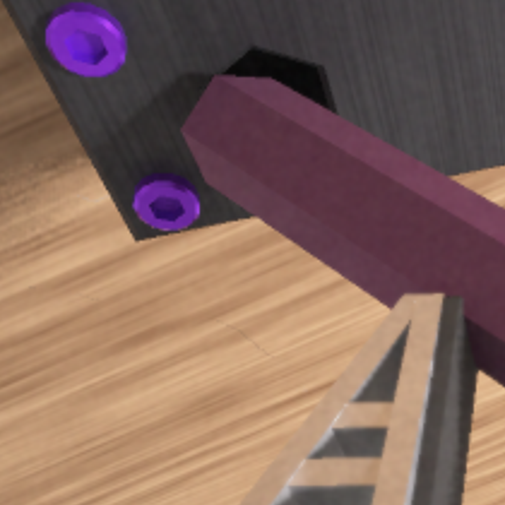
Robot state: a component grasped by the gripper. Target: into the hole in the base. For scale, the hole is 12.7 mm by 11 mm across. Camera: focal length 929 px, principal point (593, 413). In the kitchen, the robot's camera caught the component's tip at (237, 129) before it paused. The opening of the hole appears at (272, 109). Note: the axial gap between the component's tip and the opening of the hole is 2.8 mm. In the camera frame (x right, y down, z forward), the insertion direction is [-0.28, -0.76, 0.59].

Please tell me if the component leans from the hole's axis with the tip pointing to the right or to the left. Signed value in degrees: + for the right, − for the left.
-30.0
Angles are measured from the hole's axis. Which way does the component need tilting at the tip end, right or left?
Right
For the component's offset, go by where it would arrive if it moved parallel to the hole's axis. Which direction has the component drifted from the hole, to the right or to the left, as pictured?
It has drifted to the left.
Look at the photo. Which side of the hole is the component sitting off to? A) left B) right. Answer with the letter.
A
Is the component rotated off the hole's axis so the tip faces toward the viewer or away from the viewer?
away
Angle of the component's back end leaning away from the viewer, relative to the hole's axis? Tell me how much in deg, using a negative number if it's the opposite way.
-10.1
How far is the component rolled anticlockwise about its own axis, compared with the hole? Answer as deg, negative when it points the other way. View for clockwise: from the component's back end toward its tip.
+1.8
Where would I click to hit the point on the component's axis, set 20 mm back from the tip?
(362, 207)
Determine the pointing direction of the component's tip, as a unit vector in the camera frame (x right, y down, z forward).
[-0.74, -0.49, 0.46]
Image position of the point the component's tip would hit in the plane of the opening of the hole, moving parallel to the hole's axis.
(235, 113)
